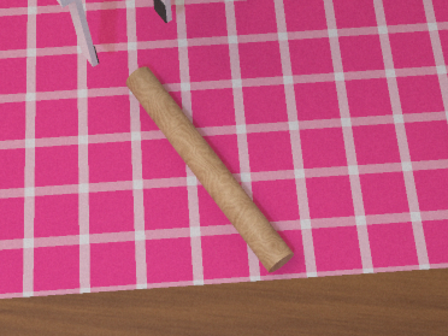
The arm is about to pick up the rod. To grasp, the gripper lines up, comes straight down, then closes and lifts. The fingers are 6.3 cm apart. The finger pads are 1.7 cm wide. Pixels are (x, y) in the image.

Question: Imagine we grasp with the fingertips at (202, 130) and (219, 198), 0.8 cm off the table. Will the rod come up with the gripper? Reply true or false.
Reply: false
